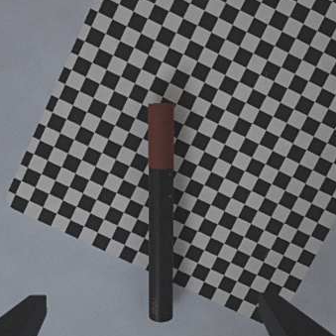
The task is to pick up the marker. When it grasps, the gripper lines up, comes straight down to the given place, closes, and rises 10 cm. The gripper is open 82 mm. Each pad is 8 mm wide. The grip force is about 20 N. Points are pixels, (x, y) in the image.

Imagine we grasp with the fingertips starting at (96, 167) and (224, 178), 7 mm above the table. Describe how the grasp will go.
It's held firmly, and lifts cleanly.
